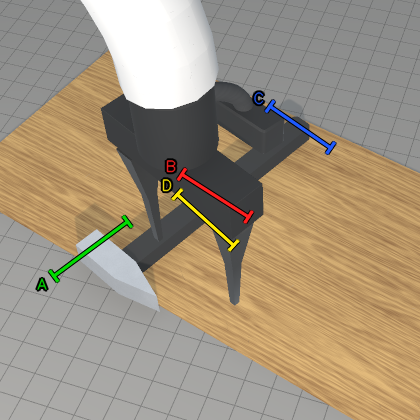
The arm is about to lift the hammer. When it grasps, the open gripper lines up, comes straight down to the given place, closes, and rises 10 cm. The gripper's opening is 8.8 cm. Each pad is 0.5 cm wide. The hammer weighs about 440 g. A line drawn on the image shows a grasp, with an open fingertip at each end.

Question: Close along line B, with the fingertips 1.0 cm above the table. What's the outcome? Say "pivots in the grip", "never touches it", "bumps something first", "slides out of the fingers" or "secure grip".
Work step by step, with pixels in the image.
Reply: Open fingertips: [181, 174] and [248, 216]
Way in: clear.
The fingers overlap it by 0.9 cm from their tips.
Width at the pads: 2.2 cm
Once gripped, the pads press on it head-on.
Weight: about 440 g
Center of mass: [131, 256], 10.6 cm horizontally from the middle of where it's gripped
That's more twist than the pads can resist.
Answer: pivots in the grip
